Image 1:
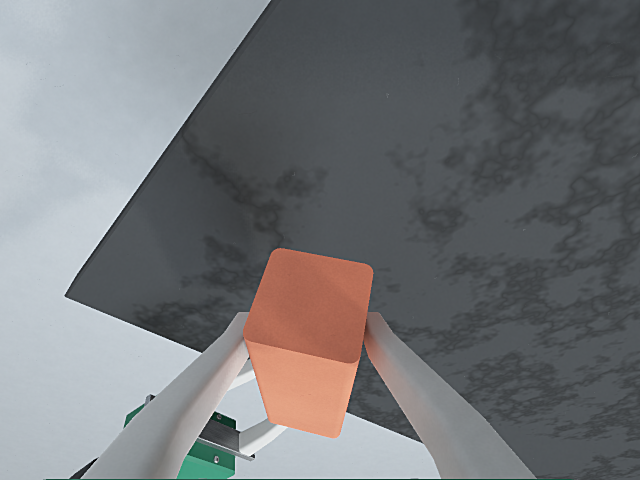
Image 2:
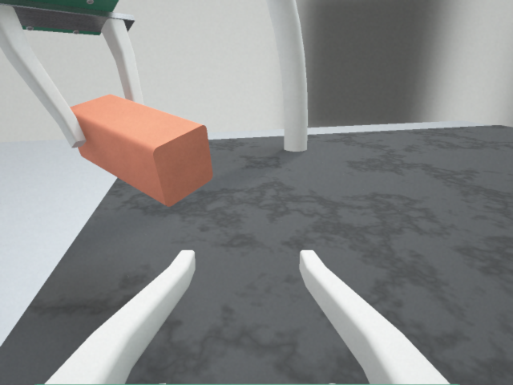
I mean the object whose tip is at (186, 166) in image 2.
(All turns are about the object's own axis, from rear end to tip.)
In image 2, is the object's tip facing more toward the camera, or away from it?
Toward
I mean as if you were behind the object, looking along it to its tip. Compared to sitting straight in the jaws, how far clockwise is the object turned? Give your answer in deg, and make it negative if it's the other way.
13
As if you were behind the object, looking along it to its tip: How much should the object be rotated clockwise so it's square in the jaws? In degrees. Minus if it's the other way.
-13
